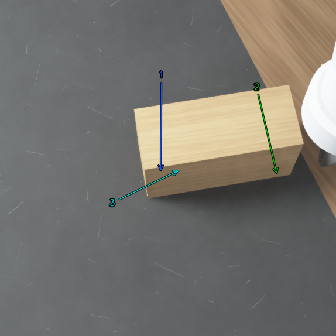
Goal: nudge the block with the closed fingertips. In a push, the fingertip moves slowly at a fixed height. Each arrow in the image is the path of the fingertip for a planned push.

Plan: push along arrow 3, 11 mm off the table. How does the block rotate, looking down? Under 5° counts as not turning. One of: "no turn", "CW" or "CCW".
no turn
